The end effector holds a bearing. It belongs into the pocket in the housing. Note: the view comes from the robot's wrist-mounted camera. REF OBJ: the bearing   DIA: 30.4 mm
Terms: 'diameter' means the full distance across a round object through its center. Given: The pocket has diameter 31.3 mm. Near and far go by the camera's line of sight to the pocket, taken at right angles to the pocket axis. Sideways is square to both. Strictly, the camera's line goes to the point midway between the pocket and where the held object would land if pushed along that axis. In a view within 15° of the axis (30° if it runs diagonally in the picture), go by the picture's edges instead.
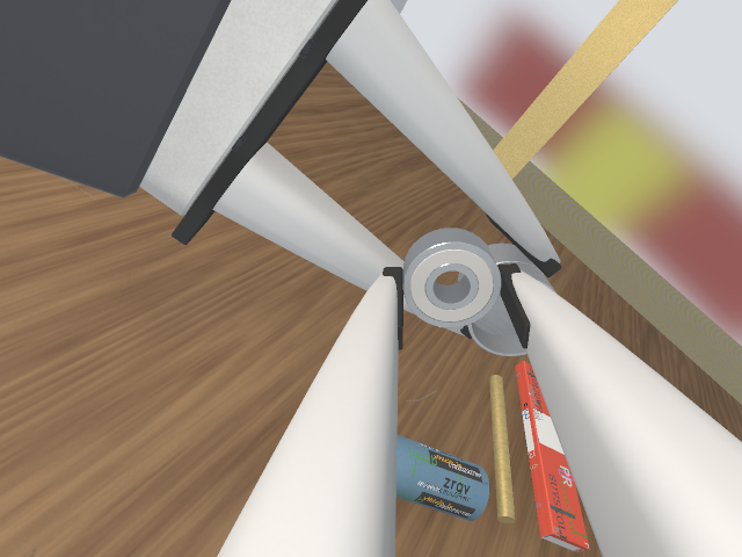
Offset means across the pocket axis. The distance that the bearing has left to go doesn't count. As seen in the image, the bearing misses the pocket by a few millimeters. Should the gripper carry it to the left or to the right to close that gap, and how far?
To the right, 16.2 mm

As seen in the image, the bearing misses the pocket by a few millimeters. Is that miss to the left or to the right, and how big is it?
To the left, 16.2 mm

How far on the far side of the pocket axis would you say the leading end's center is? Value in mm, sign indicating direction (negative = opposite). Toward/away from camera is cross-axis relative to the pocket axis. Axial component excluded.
-29.3

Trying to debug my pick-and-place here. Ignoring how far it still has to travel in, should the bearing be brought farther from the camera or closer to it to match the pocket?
Farther

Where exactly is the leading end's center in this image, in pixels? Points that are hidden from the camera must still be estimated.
(448, 270)

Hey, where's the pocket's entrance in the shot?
(514, 319)

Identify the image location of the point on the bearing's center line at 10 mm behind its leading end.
(450, 283)

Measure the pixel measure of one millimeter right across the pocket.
2.9

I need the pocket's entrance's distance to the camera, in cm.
16.0 cm

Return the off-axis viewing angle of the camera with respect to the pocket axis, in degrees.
35

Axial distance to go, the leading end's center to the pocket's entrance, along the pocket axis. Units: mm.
3.5 mm

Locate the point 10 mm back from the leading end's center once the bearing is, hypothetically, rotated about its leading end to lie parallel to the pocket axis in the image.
(450, 283)

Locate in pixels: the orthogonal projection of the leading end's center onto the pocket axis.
(517, 324)

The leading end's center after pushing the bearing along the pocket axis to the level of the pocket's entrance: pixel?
(447, 265)
